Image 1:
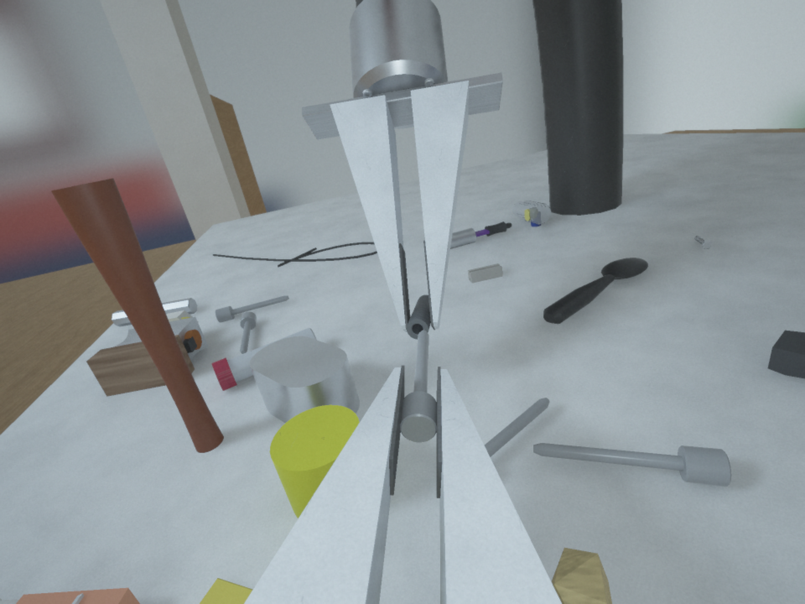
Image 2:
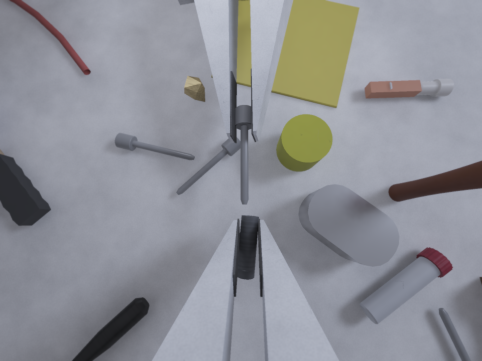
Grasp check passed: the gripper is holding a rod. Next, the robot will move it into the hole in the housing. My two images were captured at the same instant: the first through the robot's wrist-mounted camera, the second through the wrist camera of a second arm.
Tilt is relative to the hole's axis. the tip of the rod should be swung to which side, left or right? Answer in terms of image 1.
right
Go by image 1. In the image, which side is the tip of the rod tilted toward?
Left
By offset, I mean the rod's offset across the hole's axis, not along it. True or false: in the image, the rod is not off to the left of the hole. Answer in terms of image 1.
True
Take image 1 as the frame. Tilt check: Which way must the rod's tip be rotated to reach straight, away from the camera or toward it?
The tip must be rotated 4° away from the camera.
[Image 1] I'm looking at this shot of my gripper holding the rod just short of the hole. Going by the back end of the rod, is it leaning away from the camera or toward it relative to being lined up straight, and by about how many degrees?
Away from the camera, 4°
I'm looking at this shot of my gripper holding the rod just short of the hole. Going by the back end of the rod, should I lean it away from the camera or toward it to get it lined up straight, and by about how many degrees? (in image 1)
Toward the camera, 4°
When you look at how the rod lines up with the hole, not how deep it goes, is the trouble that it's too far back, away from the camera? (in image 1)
No
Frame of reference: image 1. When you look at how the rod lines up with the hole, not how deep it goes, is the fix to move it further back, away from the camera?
Yes
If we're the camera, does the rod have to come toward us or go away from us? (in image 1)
away from us
